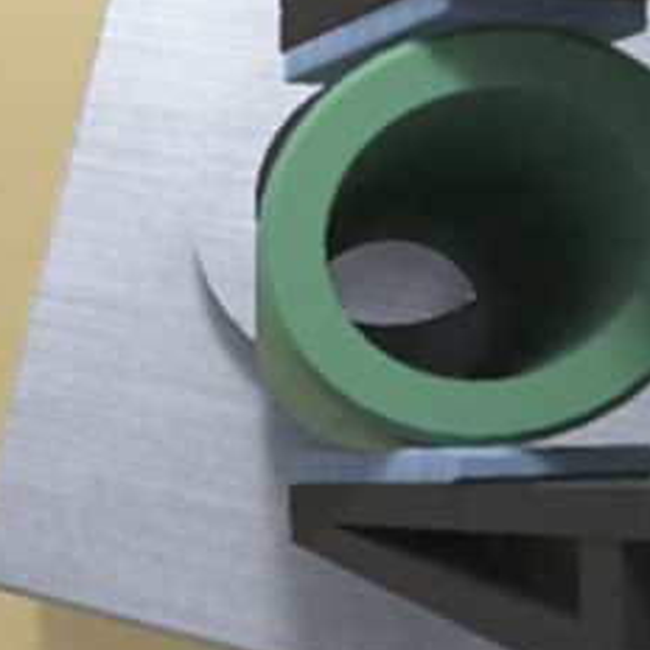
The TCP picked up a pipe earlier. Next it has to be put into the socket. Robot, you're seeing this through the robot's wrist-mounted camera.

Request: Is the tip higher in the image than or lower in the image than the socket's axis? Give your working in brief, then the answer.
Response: Tip at x=386, y=327, socket at x=392, y=194
Gap along the axis ≈ 2.9 mm
Pushed straight in, it lands at x=383, y=329
Its miss has a component of 135.0 px down in the image
Scale that way ≈ 9.91 px/mm
Offset = 135.0 / 9.91 = 13.6 mm
Answer: lower
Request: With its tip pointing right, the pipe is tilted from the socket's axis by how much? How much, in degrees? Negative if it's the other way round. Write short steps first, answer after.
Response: Tip at x=386, y=327
50 mm back along its center line: x=456, y=259
If it were straight, that would be at x=456, y=259
The difference has a component of 0.0 px left
At about 17.12 px/mm, that's 0.0 / 17.12 = 0.0 mm
Its back end leans asin(0.0 / 50) = 0° that way
Answer: 0
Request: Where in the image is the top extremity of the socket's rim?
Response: x=393, y=63
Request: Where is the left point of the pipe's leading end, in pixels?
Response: x=254, y=330
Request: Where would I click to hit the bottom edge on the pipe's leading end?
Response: x=384, y=450
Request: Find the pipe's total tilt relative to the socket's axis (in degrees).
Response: 0°
